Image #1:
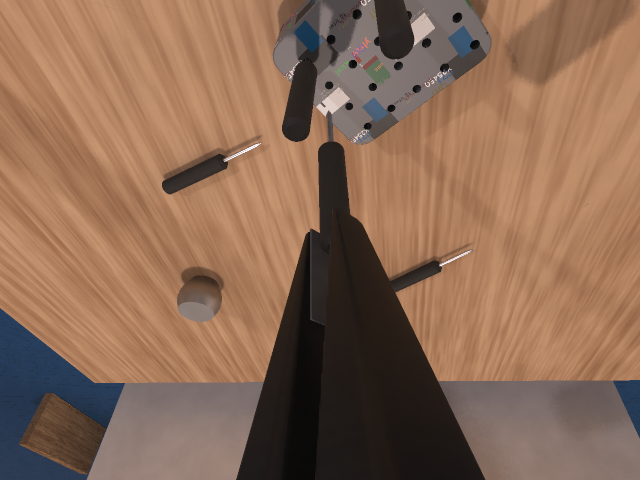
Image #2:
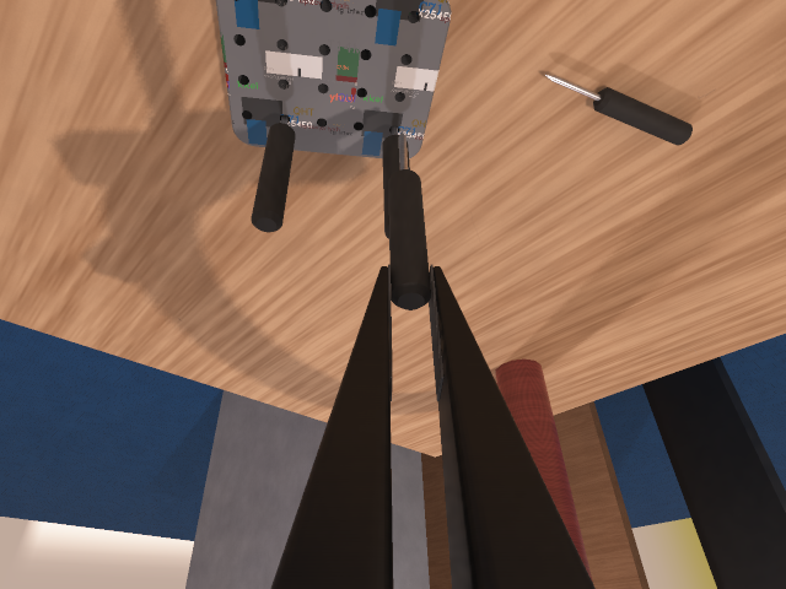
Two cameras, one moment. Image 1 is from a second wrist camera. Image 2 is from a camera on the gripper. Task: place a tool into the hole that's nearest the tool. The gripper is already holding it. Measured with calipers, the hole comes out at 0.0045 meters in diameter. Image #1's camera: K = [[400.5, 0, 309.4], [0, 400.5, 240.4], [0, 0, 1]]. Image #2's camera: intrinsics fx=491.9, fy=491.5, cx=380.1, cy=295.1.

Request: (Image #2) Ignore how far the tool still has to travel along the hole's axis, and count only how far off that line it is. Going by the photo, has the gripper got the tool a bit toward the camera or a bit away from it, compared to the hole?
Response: A bit toward the camera, 0.8 mm.
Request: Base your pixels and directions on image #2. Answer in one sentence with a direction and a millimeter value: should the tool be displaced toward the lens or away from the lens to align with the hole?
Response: It should be displaced 0.8 mm away from the lens.
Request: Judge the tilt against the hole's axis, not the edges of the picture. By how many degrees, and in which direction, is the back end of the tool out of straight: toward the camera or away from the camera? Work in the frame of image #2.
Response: 4.4°, toward the camera
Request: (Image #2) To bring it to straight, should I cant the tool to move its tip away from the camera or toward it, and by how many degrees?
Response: Tip toward the camera, 4.4°
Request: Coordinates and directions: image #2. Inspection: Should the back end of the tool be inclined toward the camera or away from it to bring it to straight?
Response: The back end should be inclined 4.4° away from the camera.
